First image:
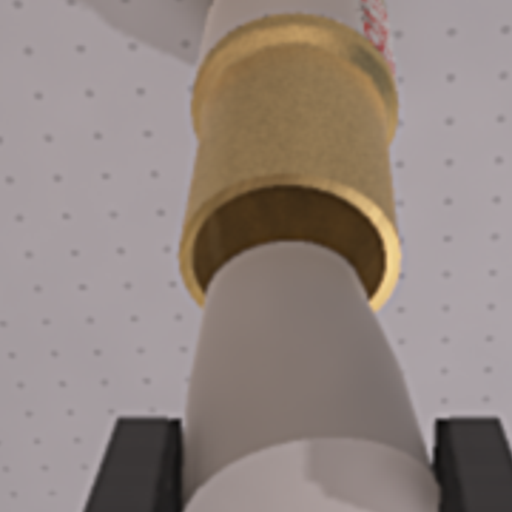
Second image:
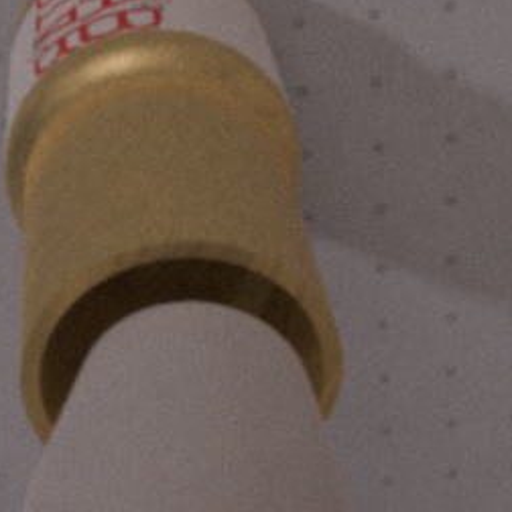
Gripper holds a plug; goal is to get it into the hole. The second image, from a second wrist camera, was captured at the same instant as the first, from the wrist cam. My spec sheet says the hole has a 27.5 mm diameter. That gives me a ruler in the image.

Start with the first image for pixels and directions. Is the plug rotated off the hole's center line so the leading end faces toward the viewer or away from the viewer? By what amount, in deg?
Toward, 1°
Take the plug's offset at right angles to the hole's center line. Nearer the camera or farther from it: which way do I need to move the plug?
Nearer the camera.
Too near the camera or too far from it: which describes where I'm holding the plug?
Too far from it.
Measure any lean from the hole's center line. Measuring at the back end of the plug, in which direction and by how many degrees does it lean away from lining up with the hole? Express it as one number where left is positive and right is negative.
-7°
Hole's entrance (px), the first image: [289, 262]
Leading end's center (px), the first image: [283, 300]
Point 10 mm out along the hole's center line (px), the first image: [287, 314]
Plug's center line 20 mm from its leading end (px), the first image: [299, 423]
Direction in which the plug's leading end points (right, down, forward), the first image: [-0.12, -0.52, 0.85]
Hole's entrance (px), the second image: [181, 377]
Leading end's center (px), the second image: [194, 398]
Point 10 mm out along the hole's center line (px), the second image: [191, 450]
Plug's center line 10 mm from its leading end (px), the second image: [190, 475]
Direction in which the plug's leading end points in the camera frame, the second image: [0.09, -0.40, 0.91]
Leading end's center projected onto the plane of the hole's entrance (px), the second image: [188, 360]
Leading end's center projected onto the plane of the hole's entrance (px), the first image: [284, 273]
